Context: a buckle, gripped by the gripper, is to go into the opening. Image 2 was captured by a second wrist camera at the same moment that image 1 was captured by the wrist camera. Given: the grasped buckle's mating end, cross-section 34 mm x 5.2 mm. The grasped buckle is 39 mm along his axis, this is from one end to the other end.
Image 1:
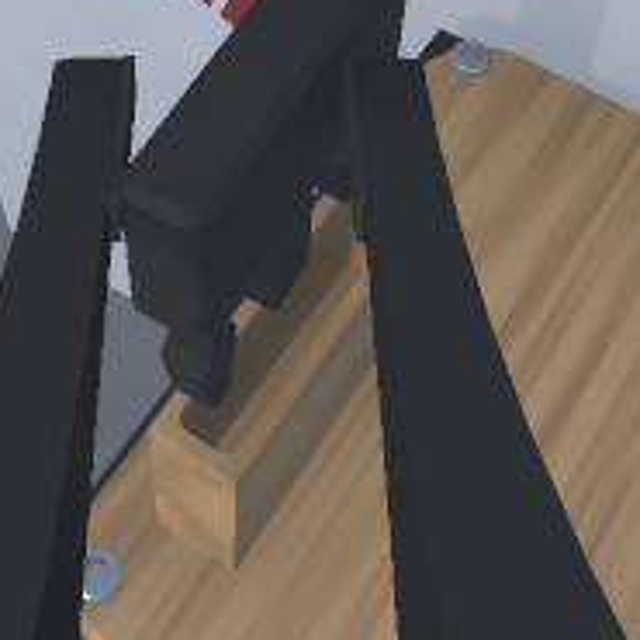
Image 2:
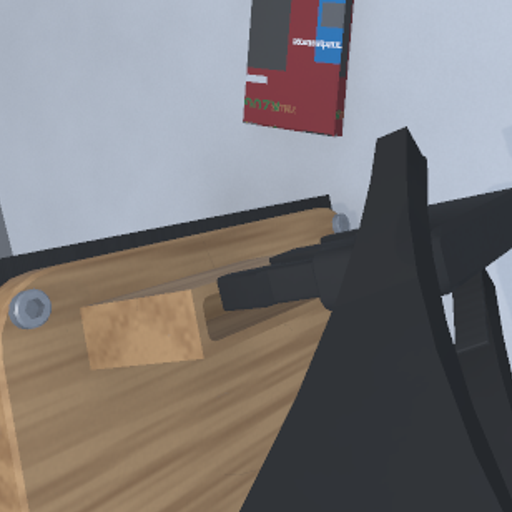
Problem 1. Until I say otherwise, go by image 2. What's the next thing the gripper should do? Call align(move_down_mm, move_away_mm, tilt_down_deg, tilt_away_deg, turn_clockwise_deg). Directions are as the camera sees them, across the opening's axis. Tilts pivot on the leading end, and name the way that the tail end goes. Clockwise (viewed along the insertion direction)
align(3.9, 0.3, 0, 0, 3)

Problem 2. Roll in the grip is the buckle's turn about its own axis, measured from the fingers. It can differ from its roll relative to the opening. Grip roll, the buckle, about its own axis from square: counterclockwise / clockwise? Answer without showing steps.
Clockwise
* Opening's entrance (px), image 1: (300, 304)
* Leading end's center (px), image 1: (270, 278)
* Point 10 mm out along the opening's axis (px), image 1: (305, 253)
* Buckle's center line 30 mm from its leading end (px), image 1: (276, 105)
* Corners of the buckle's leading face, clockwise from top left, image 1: (319, 161), (361, 181), (214, 411), (168, 385)
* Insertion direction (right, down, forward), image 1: [-0.01, 0.65, 0.76]
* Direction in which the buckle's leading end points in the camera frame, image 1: [0.00, 0.65, 0.76]
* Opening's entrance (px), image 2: (281, 292)
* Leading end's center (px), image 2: (283, 268)
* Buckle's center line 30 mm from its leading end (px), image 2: (438, 241)
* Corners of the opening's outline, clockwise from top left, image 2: (201, 298), (335, 253), (342, 288), (209, 343)
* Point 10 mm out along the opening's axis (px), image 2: (329, 285)
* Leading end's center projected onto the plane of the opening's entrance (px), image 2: (277, 269)
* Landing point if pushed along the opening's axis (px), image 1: (269, 284)
